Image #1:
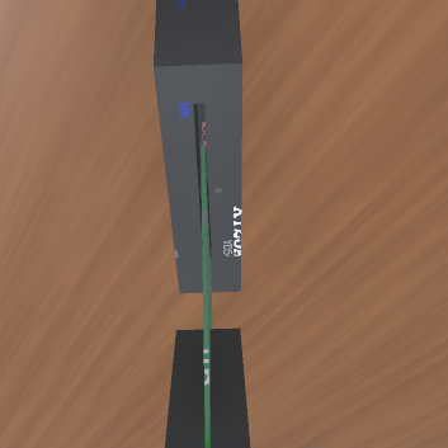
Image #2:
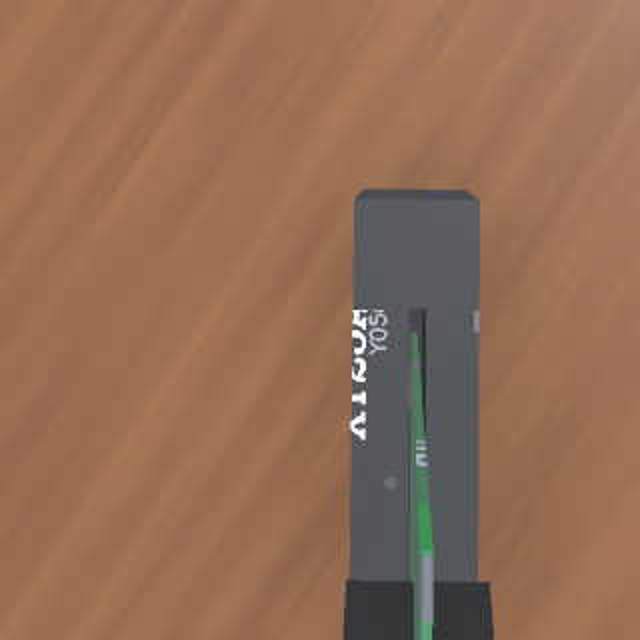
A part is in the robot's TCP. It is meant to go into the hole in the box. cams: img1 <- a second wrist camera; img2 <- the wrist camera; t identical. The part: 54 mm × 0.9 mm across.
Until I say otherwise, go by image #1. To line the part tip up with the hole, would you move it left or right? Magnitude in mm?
left, 0.7 mm

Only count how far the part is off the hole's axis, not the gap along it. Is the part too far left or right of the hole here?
right

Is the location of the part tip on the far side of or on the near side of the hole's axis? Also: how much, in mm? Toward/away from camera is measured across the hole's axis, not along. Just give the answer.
near side, 0.4 mm

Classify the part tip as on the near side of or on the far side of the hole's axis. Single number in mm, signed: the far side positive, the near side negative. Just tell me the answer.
-0.4

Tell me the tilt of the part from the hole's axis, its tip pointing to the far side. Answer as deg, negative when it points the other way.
0

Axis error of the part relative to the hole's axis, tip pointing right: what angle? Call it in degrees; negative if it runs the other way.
0
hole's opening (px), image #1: (203, 190)
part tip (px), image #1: (206, 224)
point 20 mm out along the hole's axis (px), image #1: (204, 243)
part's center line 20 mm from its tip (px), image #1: (208, 282)
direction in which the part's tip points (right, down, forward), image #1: [-0.02, -0.85, 0.53]
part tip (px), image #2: (412, 514)
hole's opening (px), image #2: (416, 482)
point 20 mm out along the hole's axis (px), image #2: (418, 527)
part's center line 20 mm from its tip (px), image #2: (413, 569)
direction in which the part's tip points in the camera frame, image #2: [0.01, 0.07, 1.00]
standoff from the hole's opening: 13.8 mm
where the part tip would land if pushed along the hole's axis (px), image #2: (411, 485)
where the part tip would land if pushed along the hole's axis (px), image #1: (206, 189)

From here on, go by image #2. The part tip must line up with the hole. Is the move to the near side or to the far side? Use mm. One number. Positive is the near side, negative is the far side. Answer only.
0.3

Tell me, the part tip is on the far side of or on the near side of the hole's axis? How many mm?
far side, 0.3 mm
